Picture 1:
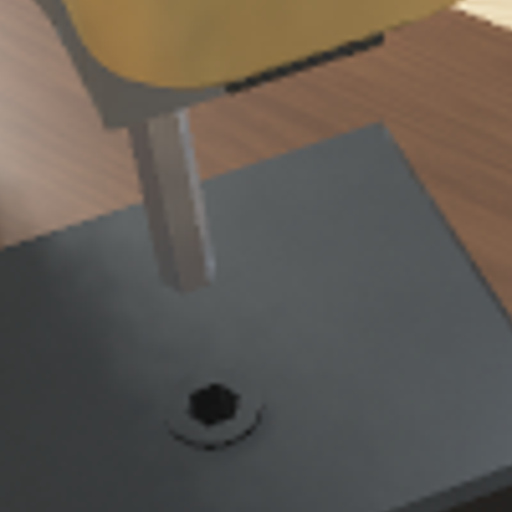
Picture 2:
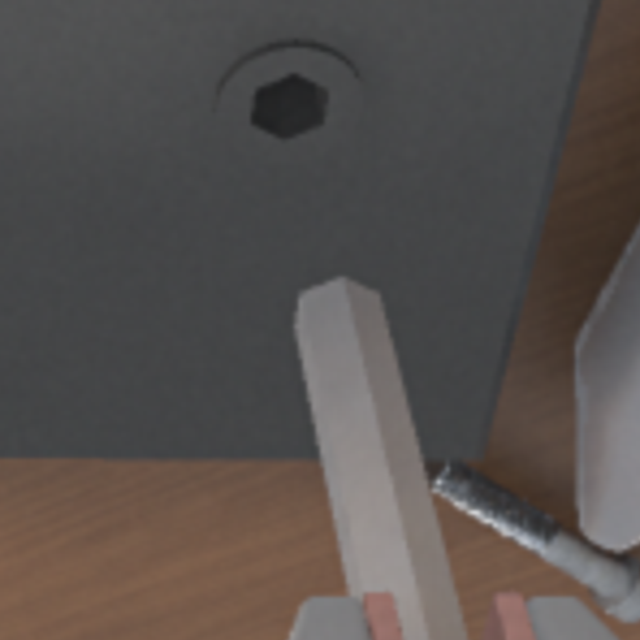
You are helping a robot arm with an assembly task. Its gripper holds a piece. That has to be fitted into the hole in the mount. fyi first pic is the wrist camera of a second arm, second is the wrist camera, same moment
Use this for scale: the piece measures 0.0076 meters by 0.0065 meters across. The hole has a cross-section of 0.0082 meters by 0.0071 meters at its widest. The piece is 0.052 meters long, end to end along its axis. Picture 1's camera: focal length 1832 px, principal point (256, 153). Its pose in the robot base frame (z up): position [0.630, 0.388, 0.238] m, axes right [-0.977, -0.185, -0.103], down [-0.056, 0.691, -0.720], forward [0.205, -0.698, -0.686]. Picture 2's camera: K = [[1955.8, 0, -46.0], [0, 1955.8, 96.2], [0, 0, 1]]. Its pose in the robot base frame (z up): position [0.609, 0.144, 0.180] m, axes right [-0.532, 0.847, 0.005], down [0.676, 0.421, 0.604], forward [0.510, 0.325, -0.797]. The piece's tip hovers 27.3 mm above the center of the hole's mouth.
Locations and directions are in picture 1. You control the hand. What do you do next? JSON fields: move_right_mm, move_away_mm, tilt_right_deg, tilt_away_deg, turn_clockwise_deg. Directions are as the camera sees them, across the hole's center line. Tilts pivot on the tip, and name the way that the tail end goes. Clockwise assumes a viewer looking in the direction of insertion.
{"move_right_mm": 0.0, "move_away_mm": 0.0, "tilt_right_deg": 1, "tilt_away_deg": 0, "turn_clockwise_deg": 0}
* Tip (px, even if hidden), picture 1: (188, 275)
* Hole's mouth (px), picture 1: (212, 404)
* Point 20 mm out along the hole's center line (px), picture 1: (195, 312)
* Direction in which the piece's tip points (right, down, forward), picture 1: [0.11, 0.72, 0.69]
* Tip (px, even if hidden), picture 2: (335, 306)
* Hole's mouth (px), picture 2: (289, 107)
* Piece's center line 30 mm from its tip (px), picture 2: (403, 599)
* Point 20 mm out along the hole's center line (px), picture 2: (322, 248)
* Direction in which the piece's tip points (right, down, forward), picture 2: [-0.01, -0.61, 0.79]
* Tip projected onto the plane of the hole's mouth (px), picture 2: (289, 107)
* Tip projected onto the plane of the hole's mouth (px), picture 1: (213, 404)
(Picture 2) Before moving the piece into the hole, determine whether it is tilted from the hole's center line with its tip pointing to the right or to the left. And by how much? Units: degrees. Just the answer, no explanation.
0 degrees
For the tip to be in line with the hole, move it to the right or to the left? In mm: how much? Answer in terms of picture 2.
0.0 mm
